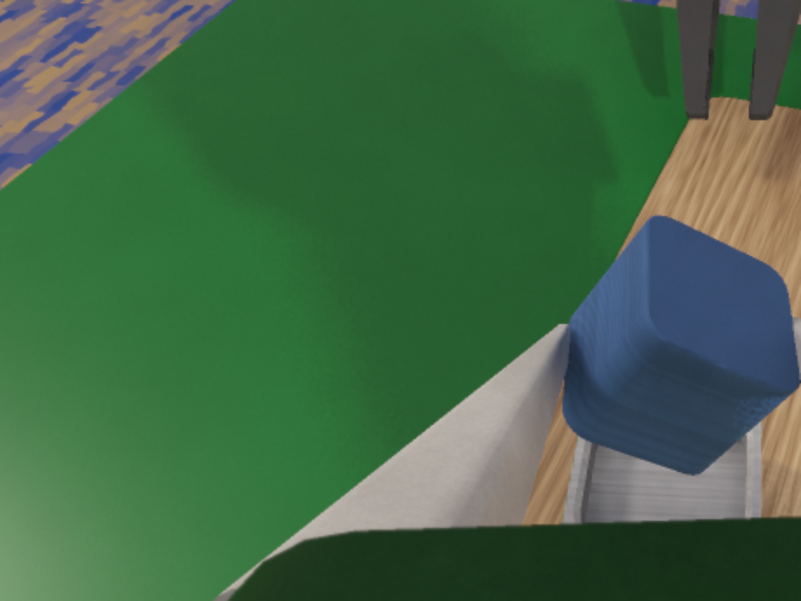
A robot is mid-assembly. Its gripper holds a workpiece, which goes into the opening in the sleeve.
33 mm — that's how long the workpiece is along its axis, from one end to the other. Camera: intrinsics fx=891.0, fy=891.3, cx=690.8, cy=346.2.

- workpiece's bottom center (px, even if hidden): (637, 391)
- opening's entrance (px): (666, 471)
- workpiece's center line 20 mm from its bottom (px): (687, 339)
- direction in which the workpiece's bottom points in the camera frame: [-0.55, 0.57, 0.61]
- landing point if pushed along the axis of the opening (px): (644, 475)
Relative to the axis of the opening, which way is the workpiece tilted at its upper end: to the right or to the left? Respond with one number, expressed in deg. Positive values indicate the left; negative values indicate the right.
-33
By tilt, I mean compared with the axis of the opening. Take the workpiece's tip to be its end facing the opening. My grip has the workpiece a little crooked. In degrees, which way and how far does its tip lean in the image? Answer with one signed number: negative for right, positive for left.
33°
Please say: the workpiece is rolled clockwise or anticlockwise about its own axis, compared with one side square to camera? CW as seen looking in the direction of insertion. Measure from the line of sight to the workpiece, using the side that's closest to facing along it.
anticlockwise
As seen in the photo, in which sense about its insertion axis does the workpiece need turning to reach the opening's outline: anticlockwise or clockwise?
clockwise
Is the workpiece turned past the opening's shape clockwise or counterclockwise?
counterclockwise
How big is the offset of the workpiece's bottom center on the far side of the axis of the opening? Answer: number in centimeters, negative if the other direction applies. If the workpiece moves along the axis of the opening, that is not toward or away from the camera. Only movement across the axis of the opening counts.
-0.07
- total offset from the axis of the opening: 0.55 cm
